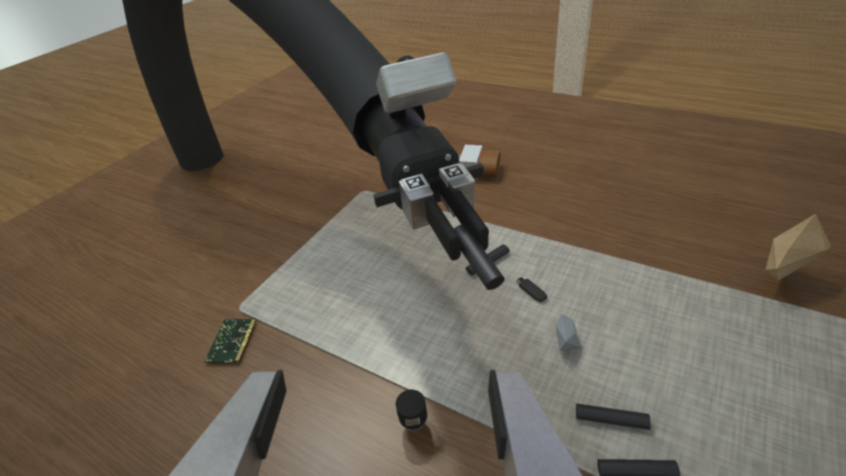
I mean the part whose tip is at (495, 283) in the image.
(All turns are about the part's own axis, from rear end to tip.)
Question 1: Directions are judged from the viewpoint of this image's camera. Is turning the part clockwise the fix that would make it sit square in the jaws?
yes
